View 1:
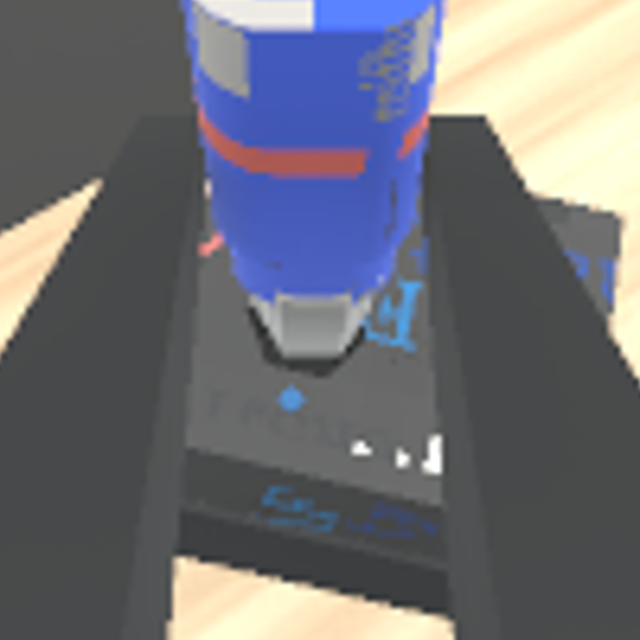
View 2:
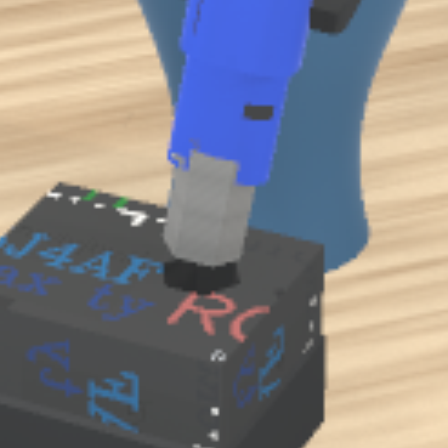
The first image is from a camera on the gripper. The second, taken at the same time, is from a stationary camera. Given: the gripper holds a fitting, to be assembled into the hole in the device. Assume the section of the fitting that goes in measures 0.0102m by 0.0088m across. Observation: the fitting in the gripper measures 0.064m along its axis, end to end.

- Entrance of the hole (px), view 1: (307, 323)
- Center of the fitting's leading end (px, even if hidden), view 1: (312, 306)
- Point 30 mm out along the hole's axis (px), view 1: (365, 154)
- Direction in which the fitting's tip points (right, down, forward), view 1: [0.00, 0.39, 0.92]
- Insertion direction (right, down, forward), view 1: [-0.15, 0.49, 0.86]
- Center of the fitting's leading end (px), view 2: (201, 249)
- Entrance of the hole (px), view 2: (200, 273)
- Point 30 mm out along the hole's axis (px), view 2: (203, 61)
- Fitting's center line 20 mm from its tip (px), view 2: (230, 105)
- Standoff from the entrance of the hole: 3.5 mm
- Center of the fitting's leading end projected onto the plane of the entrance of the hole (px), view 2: (200, 273)
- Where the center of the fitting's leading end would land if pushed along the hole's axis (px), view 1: (307, 323)
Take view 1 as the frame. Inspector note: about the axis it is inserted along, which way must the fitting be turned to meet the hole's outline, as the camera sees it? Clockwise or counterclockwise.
clockwise
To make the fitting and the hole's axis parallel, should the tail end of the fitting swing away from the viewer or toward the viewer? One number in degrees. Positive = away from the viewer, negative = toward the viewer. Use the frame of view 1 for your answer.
9
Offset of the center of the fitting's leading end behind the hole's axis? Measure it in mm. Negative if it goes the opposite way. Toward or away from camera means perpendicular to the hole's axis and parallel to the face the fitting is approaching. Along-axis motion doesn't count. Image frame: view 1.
0.0
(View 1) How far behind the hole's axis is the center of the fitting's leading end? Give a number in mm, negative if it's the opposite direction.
0.0
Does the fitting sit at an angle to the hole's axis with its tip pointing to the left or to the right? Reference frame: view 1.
Right
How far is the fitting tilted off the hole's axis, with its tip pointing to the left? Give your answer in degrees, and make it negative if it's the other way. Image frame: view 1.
-6
